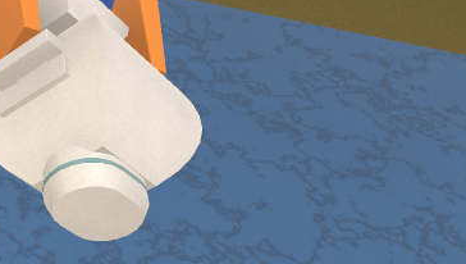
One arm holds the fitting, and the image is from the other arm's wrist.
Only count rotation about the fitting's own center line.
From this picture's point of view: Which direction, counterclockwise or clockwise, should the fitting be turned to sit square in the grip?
Counterclockwise

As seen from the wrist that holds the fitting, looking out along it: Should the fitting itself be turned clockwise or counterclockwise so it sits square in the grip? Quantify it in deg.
Clockwise, 23°

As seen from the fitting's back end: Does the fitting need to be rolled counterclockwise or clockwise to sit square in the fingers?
Clockwise
